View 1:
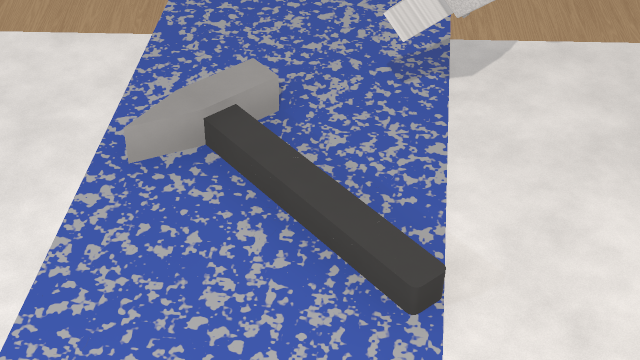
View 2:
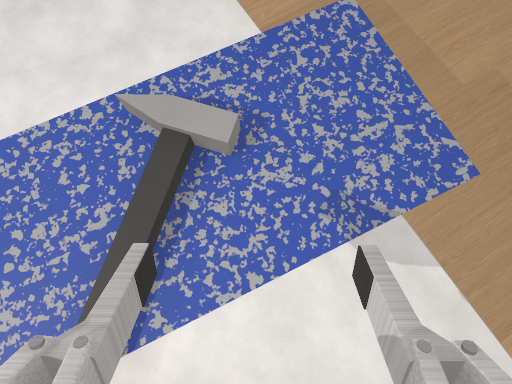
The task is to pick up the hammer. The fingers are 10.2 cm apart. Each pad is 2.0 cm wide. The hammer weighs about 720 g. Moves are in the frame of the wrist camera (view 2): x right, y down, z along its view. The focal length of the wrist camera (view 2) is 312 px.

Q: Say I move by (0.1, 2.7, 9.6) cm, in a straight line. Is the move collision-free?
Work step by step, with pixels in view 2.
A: Path of the gripper's tip: (254, 259) to (256, 266)
Height above the table: 12.2 cm to 2.2 cm
Nothing is in the way.
Answer: Yes.
